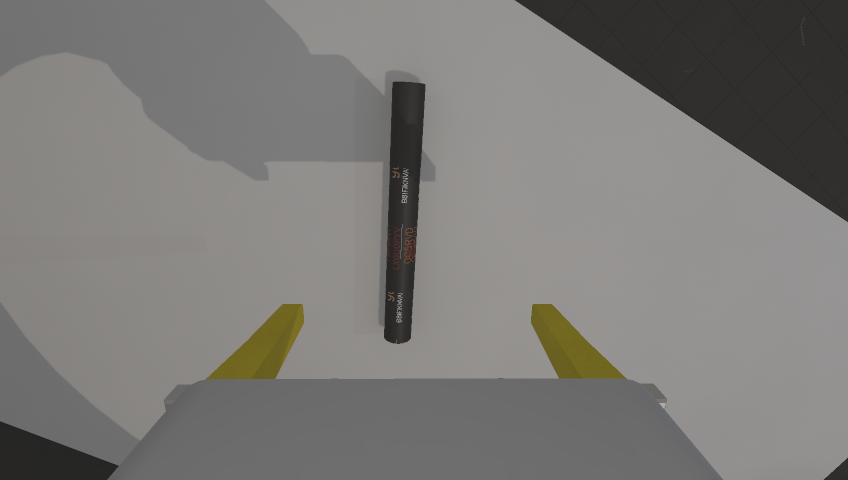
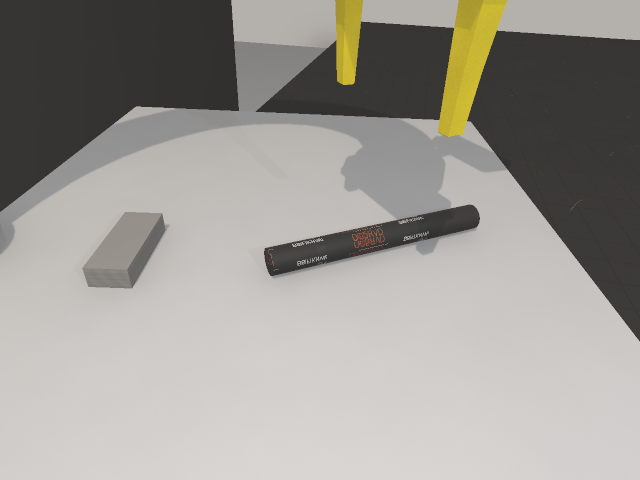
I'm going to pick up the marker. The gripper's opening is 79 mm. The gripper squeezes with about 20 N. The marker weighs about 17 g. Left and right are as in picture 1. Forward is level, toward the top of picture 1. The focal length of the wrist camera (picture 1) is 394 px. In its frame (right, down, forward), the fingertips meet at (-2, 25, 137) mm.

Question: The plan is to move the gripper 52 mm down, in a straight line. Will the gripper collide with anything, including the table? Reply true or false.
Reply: false
